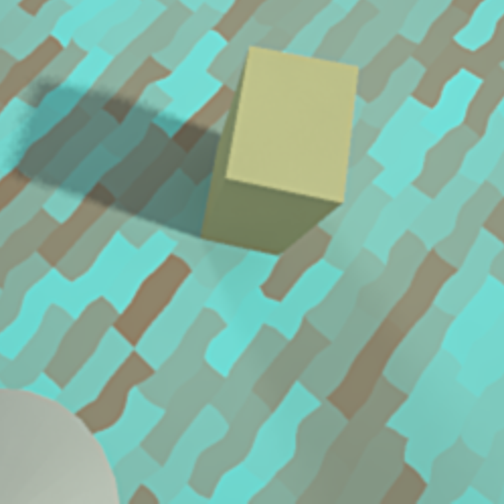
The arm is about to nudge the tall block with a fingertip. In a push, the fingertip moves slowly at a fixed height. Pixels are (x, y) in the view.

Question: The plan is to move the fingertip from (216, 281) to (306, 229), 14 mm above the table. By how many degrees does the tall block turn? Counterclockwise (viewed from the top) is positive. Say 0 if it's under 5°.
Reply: 26
